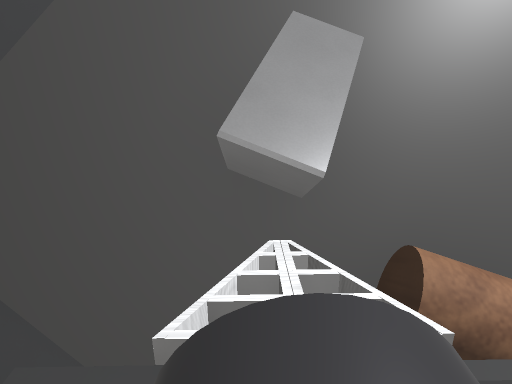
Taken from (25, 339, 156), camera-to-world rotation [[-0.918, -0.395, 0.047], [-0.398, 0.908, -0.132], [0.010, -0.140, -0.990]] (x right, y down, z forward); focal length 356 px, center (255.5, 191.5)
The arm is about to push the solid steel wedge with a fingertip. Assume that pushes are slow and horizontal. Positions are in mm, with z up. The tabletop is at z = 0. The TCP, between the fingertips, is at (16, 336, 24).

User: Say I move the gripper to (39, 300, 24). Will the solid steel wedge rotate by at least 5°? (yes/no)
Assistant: yes

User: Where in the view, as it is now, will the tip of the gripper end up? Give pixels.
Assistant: (261, 134)
